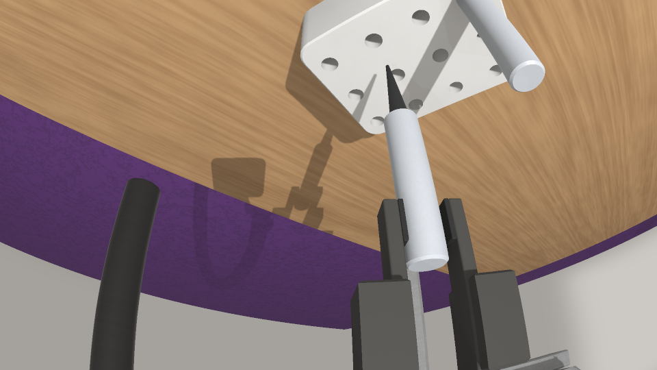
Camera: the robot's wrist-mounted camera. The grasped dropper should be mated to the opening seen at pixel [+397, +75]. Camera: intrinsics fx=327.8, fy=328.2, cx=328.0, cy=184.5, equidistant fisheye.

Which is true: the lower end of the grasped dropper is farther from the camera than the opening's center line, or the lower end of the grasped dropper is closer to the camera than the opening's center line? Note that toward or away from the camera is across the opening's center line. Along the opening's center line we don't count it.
Closer
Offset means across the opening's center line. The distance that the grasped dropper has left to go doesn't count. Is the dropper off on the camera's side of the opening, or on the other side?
the camera's side
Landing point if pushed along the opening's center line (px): (384, 55)
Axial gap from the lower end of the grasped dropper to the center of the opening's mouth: 10.8 mm
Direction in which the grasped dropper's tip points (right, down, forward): [-0.02, -0.84, 0.55]
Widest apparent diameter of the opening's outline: 16 px
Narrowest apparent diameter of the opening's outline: 12 px
